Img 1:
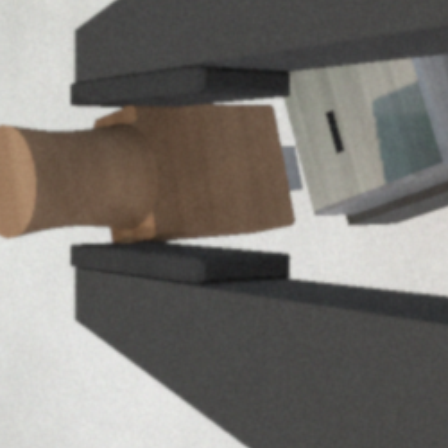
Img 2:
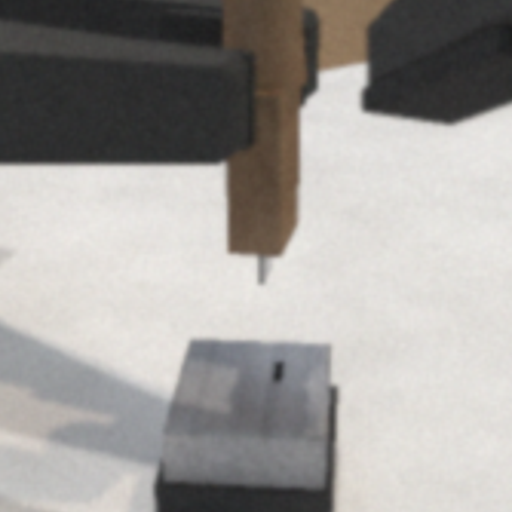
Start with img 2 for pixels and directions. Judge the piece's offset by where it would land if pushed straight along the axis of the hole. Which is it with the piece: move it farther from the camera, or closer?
Move it closer to the camera, 6 mm.
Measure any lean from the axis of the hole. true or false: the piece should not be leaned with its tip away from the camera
false
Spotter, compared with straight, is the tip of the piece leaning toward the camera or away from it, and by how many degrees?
Toward the camera, 2°
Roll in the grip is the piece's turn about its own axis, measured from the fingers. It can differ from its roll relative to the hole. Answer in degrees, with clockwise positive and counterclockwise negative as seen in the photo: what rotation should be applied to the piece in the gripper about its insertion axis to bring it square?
+12°
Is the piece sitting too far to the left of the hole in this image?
Yes
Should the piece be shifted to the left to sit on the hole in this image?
No
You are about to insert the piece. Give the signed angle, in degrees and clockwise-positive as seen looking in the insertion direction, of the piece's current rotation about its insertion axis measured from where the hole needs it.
+7°
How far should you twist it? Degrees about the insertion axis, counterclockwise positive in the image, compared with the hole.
+7
